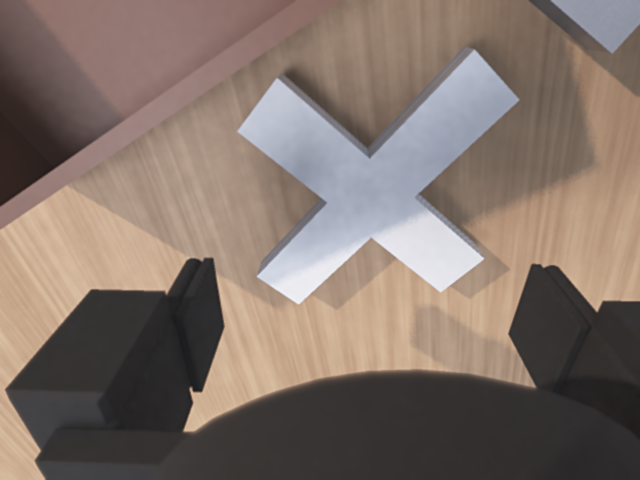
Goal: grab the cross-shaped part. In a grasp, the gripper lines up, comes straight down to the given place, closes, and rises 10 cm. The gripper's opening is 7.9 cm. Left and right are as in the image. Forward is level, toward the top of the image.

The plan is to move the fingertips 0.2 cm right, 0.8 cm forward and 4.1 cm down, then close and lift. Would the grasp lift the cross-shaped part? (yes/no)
yes

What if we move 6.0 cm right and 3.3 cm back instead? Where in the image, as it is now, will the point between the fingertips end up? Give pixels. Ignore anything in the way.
(556, 386)

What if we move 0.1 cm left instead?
(364, 296)

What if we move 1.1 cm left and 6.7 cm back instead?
(325, 444)

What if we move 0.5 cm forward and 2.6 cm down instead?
(362, 230)

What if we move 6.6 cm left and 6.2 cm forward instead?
(38, 31)

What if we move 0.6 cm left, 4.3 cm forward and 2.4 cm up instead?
(354, 179)

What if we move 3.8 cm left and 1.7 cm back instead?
(233, 341)
